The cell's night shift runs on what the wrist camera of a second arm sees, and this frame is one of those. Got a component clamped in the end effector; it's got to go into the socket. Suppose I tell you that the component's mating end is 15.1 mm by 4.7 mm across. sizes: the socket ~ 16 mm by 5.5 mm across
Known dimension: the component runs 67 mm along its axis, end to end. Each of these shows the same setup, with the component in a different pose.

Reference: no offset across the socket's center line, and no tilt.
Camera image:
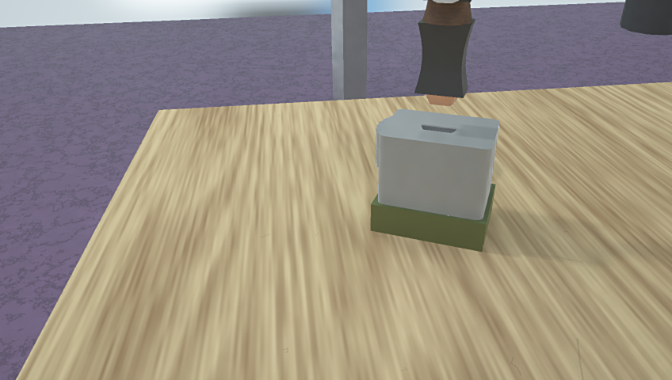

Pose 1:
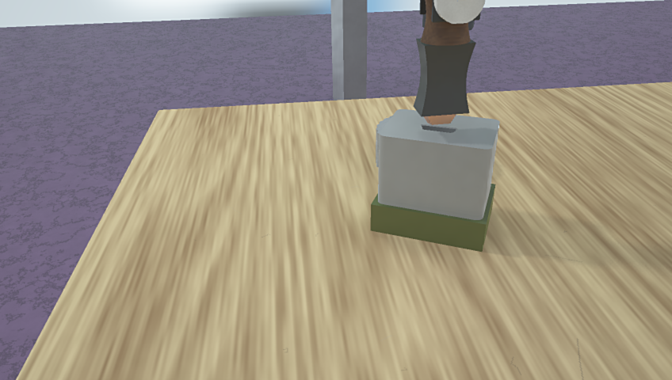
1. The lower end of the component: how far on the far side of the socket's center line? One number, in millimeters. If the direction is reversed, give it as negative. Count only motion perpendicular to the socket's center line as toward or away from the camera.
-4.7
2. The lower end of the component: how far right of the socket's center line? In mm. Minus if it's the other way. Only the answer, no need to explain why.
0.5
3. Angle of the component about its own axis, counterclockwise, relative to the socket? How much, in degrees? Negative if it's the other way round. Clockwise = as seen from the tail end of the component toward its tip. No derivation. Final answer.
28
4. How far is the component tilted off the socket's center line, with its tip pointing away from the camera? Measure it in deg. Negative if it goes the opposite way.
-1
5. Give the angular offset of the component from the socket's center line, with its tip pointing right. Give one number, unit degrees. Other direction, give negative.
1
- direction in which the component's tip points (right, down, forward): [0.03, 0.88, 0.47]
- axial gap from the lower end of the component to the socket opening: 4.7 mm
